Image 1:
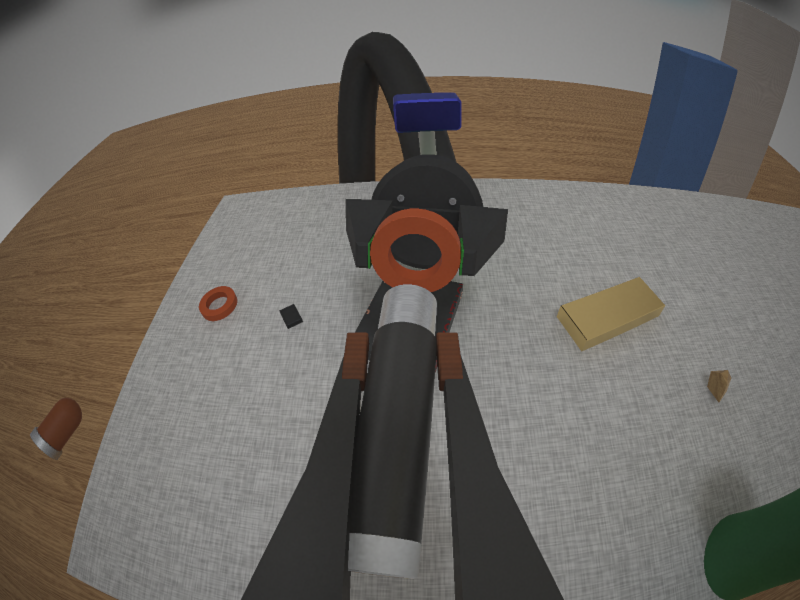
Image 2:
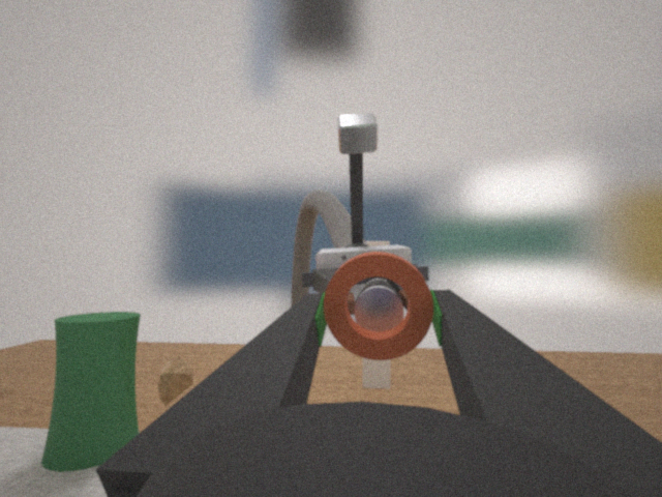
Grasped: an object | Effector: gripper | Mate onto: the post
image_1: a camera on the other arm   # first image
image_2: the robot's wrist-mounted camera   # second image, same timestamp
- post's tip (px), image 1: (409, 303)
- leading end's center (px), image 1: (414, 257)
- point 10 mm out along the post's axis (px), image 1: (412, 286)
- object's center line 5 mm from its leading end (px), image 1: (415, 252)
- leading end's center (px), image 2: (377, 302)
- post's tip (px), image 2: (378, 312)
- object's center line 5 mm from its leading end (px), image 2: (377, 305)
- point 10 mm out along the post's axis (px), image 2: (378, 315)
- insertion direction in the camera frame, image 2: [0.15, 0.07, 0.99]
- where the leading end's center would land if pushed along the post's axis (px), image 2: (377, 297)
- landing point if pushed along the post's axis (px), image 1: (410, 292)
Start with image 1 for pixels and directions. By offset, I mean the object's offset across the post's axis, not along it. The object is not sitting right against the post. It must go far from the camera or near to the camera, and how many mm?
Far from the camera, by 6.6 mm.
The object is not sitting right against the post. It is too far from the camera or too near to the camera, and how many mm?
Too near to the camera, by 6.6 mm.
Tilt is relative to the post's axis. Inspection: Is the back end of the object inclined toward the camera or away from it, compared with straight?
The back end is inclined 10° away from the camera.
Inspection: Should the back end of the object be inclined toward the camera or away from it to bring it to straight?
The back end should be inclined 10° toward the camera.
